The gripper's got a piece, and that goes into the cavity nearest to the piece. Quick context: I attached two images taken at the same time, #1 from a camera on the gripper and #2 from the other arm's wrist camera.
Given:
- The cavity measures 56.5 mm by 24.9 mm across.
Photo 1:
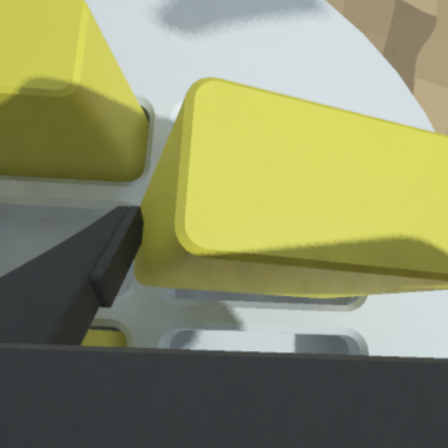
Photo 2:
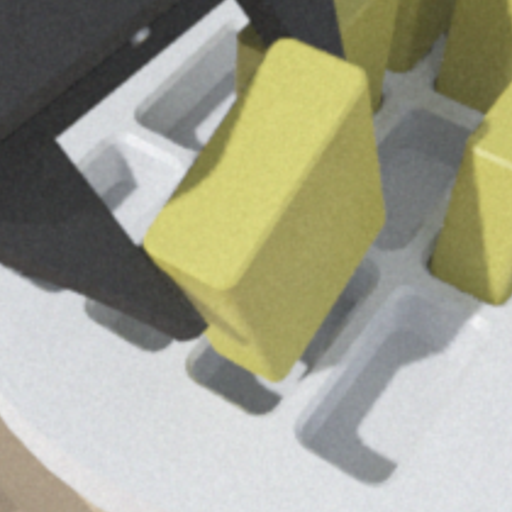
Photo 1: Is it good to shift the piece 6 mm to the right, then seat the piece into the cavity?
No. Tilt the piece's tail end 19.0° to the left and 2.9° toward the top of the picture, pivoting on its lower end. Then make that move, and slide it straight in.
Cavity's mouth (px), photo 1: (265, 258)
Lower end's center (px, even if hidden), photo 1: (244, 250)
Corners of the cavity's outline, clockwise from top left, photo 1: (168, 210), (362, 221), (362, 305), (160, 297)
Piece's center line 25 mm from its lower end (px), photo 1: (277, 236)
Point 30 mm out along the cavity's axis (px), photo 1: (266, 234)
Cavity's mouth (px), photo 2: (285, 318)
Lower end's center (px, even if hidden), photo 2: (299, 281)
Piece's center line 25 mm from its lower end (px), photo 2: (285, 240)
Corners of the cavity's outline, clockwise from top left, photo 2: (302, 230), (379, 270), (265, 417), (184, 368)
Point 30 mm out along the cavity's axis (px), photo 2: (293, 245)
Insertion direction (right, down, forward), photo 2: [-0.01, 0.54, 0.84]
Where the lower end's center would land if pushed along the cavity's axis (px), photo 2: (297, 304)
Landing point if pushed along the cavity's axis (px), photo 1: (245, 256)
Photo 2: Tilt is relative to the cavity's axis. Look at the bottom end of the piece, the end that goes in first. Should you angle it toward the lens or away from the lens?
toward
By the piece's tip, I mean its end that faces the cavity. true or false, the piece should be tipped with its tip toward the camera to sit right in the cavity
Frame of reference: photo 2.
true
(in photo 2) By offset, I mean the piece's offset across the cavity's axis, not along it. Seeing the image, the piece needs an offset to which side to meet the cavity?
The left
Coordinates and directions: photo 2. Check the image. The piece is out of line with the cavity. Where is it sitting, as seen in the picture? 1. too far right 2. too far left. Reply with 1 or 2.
1
